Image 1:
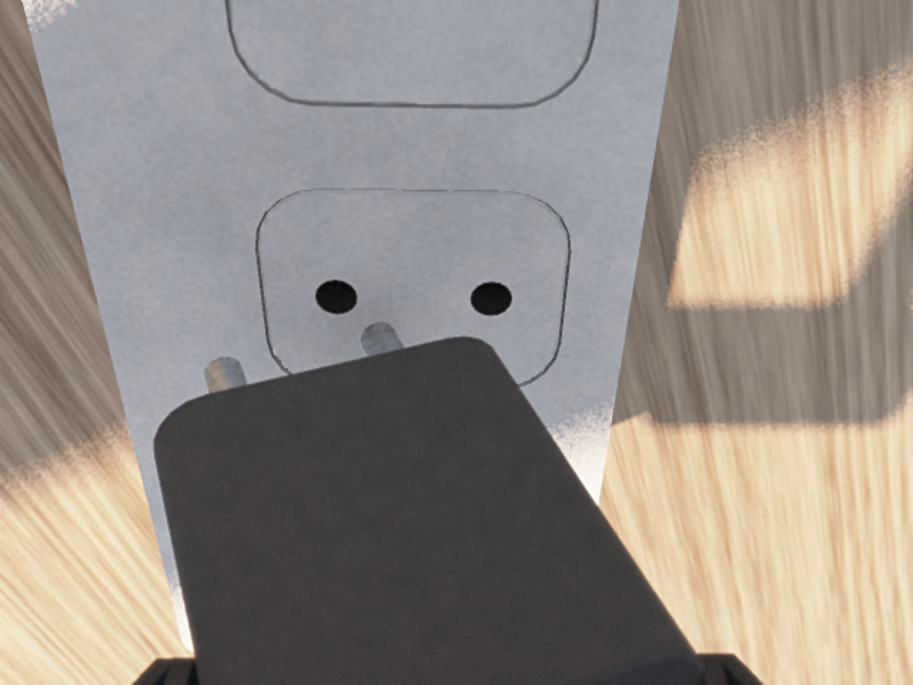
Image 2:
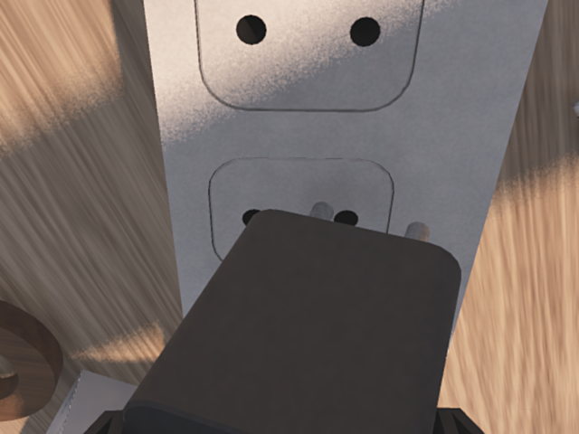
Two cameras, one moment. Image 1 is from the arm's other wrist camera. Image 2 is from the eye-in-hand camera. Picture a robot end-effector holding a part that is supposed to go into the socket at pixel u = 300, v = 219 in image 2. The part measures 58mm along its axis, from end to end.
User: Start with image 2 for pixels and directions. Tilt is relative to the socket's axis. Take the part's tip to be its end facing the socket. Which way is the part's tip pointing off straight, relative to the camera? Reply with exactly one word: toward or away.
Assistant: away
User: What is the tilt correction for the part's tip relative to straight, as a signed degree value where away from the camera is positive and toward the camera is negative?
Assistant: -3°
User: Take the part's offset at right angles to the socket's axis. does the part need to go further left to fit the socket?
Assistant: yes
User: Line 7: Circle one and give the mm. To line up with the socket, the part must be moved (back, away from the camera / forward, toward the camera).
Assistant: Back, away from the camera, 2.1 mm
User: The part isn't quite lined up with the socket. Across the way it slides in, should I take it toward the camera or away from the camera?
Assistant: away
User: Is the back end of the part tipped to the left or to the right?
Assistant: left
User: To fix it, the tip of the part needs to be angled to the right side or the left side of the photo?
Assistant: It needs to be angled to the left side.
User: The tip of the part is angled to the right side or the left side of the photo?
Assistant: It is angled to the right side.
